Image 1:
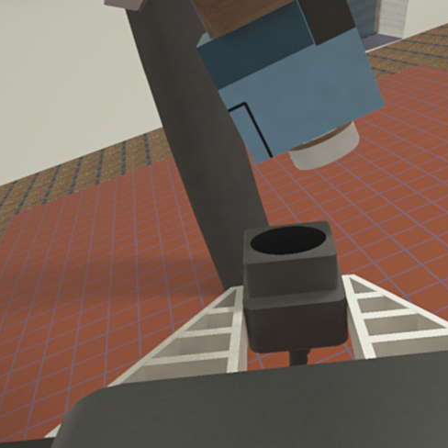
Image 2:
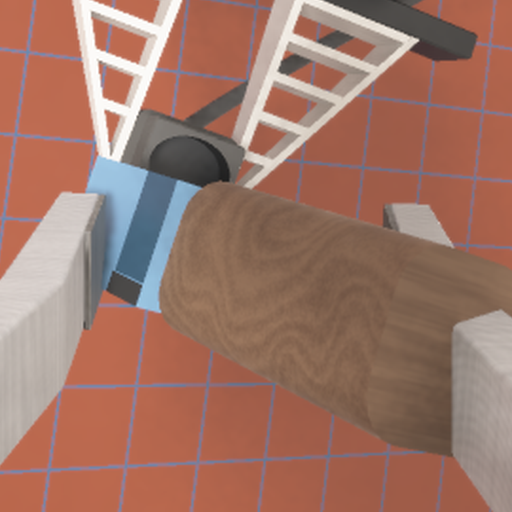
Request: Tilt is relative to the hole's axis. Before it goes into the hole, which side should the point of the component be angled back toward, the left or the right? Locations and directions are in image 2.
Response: It should be angled back toward the right.
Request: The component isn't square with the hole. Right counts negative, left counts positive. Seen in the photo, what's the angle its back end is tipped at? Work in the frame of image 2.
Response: -18°
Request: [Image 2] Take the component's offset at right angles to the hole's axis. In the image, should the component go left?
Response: No
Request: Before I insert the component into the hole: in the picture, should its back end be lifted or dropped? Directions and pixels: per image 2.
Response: Lifted
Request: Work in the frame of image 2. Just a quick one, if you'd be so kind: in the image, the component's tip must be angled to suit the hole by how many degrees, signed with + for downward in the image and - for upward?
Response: +6°
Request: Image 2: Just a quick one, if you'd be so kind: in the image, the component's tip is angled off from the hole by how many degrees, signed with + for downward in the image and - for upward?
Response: -6°
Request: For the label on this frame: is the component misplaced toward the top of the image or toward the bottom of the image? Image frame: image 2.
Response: Bottom
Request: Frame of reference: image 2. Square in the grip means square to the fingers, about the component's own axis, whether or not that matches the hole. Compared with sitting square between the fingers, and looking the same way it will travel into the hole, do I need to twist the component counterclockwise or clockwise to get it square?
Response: counterclockwise
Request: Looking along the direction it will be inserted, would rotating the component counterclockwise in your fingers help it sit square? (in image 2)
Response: Yes
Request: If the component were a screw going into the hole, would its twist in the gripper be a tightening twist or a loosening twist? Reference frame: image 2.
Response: It would be a tightening twist of 20 degrees.
